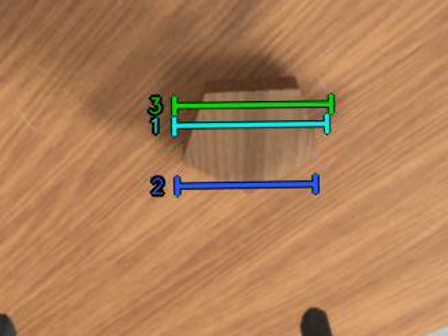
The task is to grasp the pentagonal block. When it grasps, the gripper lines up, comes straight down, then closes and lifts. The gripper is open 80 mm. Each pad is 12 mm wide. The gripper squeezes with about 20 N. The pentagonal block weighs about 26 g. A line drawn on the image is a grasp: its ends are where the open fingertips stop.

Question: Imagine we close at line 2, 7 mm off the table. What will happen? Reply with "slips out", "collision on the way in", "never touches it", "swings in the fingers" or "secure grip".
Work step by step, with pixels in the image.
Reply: Open fingertips: (177, 186) and (315, 184)
Way in: clear.
The fingers overlap it by 6 mm from their tips.
They meet a corner or a slope.
That's too steep for friction to hold.
Answer: slips out
